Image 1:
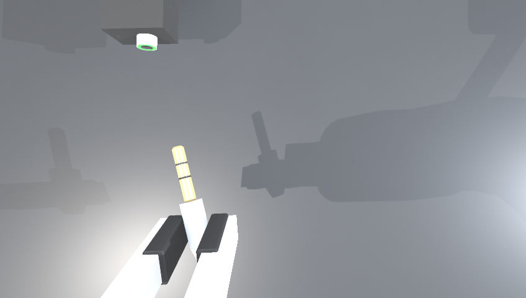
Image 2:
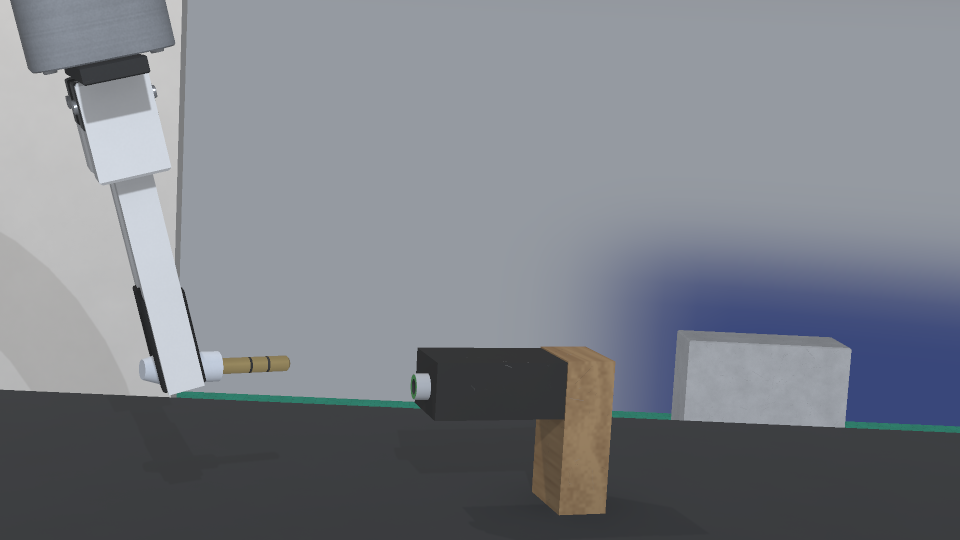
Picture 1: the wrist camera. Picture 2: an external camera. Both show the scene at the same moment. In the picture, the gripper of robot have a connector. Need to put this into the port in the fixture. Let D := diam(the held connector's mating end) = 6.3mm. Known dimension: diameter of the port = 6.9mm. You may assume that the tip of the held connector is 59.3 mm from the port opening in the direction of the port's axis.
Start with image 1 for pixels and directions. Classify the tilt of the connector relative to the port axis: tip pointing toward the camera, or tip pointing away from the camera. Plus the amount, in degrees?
Away, 6 deg
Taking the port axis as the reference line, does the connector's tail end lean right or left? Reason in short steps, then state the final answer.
Tip at [177, 146]
50 mm back along its center line: [199, 238]
If it were straight, that would be at [175, 240]
The difference has a component of 23.2 px right
At about 1.94 px/mm, that's 23.2 / 1.94 = 12.0 mm
Its tail end leans asin(12.0 / 50) = 14° that way, so its tip points left
=> Right
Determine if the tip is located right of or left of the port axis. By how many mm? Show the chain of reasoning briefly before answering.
Tip at [177, 146], port at [146, 47]
Gap along the axis ≈ 59.3 mm
Pushed straight in, it lands at [179, 36]
Its miss has a component of 32.1 px right
Scale that way ≈ 1.86 px/mm
Offset = 32.1 / 1.86 = 17.3 mm
=> Right, 17.3 mm
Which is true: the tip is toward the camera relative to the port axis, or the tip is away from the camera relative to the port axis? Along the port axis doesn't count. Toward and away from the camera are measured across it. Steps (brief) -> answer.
Image 1: tip at [177, 146], port at [146, 47]
Image 2: tip at [288, 363], port at [413, 386]
Let g be the gap along the axis, d the offset away from image 1's camera, and s the offset to the right in image 1
s ≈ 17.3 mm
In image 1 it looks 49.0 mm out along the axis: 0.95 g + 0.31 d - 0.01 s = 49.0
In image 2 it looks -9.9 mm across the axis (down is positive): 0.83 d + 0.56 s = -9.9
Solving: g = 59.5 mm, d = -23.6 mm
=> Toward
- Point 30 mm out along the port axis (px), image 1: [145, 97]
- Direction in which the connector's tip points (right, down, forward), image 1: [-0.25, -0.97, 0.06]
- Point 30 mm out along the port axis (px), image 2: [345, 387]
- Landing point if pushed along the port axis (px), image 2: [429, 362]
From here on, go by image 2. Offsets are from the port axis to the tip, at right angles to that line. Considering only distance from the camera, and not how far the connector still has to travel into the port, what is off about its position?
It is too close to the camera
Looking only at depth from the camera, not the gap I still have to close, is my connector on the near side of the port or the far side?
It's on the near side.
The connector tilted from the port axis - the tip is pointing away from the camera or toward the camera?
Away
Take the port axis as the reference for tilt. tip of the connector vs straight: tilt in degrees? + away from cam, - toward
+15°
